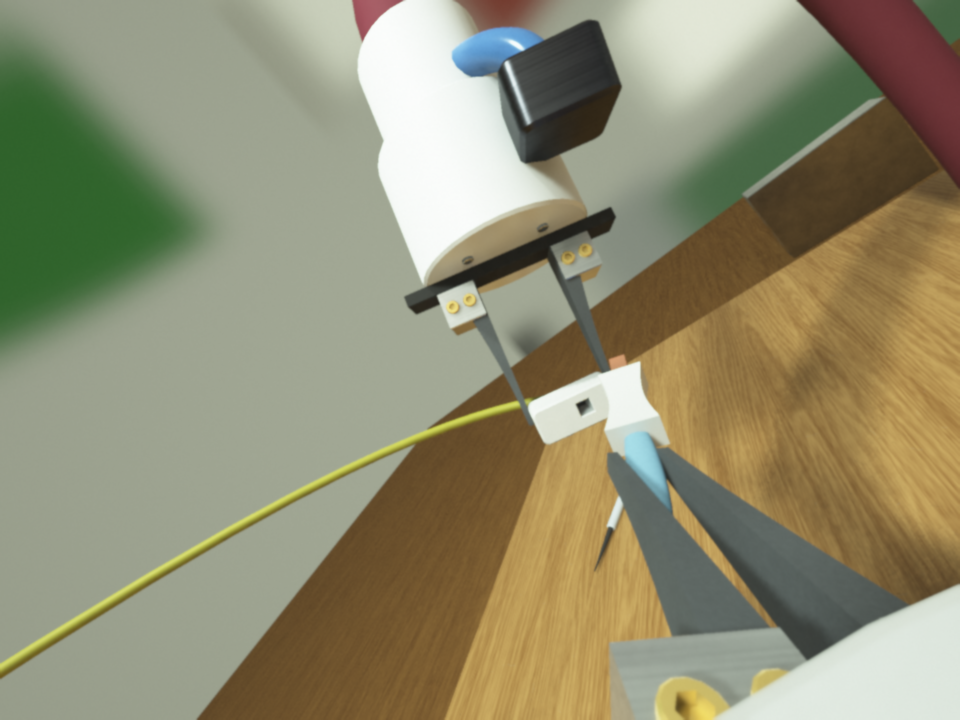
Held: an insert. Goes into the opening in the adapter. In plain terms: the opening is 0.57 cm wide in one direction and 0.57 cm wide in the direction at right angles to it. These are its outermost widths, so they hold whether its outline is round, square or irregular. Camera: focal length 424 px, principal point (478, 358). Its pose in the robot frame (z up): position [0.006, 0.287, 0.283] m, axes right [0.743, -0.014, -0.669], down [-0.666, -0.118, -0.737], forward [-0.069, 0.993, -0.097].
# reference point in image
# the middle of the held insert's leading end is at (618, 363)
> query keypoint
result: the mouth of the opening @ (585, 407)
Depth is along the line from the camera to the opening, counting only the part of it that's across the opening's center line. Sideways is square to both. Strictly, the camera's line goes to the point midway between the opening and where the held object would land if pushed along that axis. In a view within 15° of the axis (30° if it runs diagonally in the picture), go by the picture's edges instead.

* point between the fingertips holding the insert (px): (635, 457)
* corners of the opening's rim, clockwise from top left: (575, 404), (589, 398), (594, 410), (581, 416)
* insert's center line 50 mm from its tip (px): (639, 447)
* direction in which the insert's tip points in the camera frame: [0.20, -0.38, 0.90]
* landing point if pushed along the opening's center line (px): (600, 356)
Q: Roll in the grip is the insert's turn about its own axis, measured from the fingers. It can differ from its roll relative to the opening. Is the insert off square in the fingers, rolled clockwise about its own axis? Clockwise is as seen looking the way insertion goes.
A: no
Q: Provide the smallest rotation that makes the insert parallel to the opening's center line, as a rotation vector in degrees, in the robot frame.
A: [-5, 0, 20]
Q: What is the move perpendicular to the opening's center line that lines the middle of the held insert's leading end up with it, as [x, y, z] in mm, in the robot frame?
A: [-17.4, -0.3, -11.5]
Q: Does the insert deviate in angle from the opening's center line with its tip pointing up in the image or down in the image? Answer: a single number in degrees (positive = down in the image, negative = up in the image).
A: -20
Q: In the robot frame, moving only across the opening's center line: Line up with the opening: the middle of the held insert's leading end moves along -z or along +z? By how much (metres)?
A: -z, 0.0115 m
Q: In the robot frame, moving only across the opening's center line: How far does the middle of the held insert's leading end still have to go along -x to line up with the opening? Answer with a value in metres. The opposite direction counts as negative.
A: 0.0174
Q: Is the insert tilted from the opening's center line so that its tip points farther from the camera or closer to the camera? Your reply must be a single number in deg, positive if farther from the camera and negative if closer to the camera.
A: 2
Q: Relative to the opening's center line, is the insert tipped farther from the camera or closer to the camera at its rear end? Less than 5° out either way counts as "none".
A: none
